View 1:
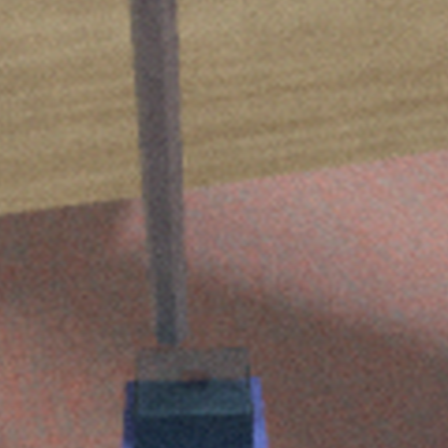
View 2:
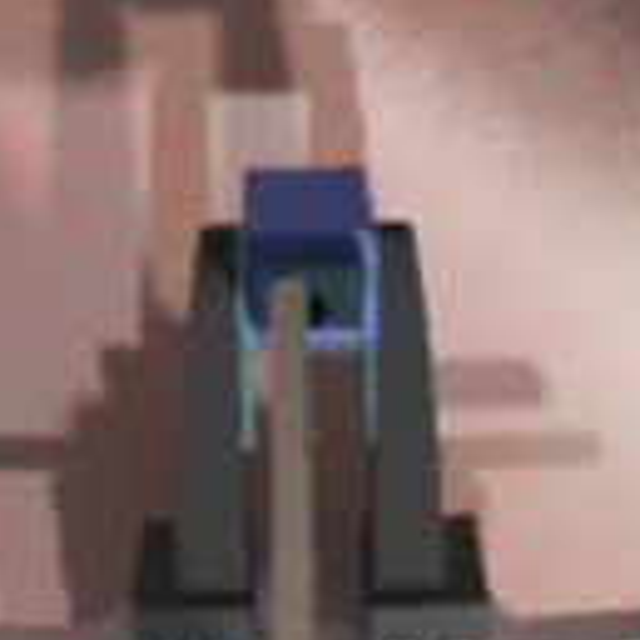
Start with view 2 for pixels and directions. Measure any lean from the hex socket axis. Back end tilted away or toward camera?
away
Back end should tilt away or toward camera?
toward
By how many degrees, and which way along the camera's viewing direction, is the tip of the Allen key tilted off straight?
19° toward the camera
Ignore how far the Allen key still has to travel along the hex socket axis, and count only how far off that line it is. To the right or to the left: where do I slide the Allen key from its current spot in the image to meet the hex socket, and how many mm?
To the right, 2 mm
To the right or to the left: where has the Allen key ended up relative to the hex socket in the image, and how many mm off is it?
To the left, 2 mm
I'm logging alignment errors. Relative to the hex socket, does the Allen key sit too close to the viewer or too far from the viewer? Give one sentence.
It sits too close to the viewer.
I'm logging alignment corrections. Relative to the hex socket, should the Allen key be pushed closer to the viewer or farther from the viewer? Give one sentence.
It should be pushed farther from the viewer.
